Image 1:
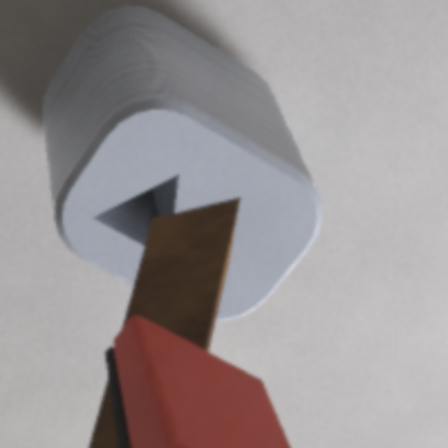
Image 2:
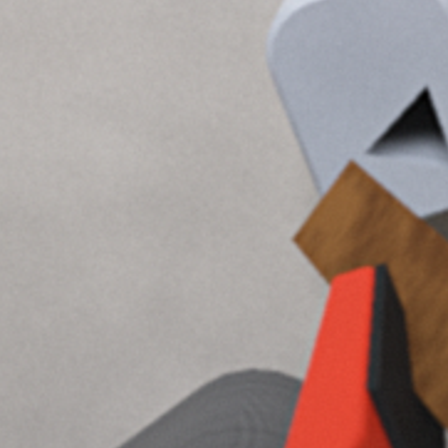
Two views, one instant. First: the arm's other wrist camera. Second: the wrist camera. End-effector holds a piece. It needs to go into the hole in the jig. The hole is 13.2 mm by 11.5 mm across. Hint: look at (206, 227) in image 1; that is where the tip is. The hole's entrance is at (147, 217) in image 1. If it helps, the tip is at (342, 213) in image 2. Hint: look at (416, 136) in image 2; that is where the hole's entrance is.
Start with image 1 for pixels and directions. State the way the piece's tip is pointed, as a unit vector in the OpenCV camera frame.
[0.26, -0.81, 0.53]
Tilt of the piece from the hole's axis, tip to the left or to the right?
right
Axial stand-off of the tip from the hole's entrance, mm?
18 mm
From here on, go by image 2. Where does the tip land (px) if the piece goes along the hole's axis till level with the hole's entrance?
(351, 157)
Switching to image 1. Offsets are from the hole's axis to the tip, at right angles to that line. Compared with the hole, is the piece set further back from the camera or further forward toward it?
Further forward
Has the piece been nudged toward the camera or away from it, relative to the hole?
Toward it
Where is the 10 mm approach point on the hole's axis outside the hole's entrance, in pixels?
(155, 253)
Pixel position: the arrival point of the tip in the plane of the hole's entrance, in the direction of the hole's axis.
(187, 163)
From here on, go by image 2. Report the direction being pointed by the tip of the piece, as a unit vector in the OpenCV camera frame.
[-0.43, -0.26, 0.87]
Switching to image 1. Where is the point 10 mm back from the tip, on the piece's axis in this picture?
(192, 285)
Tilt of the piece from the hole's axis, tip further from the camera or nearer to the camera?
nearer
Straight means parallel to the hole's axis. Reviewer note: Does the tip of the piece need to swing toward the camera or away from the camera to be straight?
The tip needs to swing 12° away from the camera.
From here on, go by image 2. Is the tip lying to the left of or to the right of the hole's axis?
left
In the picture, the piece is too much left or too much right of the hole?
Too much left
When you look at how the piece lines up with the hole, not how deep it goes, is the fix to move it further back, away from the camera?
No
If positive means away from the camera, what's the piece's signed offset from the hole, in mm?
+4 mm
